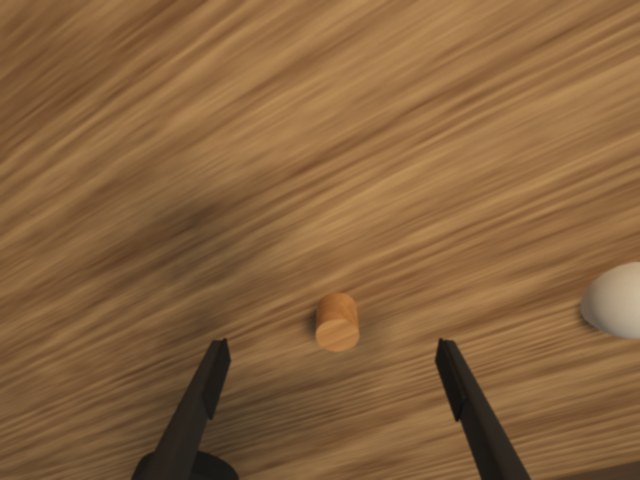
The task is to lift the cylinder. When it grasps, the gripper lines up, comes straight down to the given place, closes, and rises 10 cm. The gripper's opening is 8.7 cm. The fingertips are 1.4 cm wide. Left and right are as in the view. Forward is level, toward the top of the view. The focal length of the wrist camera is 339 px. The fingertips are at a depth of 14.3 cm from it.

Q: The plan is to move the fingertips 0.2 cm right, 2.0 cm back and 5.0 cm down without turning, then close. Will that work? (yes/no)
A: yes

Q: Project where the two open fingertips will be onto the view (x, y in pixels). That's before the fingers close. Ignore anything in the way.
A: (258, 308) and (409, 307)

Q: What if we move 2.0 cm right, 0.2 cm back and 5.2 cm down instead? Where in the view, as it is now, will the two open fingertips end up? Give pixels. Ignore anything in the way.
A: (289, 281) and (446, 280)

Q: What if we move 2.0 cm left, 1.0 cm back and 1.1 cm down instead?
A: (194, 346) and (382, 346)

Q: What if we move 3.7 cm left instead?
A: (143, 347) and (347, 347)

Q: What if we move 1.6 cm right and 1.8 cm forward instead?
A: (263, 316) and (486, 315)

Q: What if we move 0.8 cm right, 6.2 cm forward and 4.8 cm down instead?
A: (255, 173) and (446, 170)

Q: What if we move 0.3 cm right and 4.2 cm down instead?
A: (254, 289) and (419, 288)

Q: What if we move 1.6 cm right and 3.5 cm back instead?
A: (272, 402) and (459, 403)
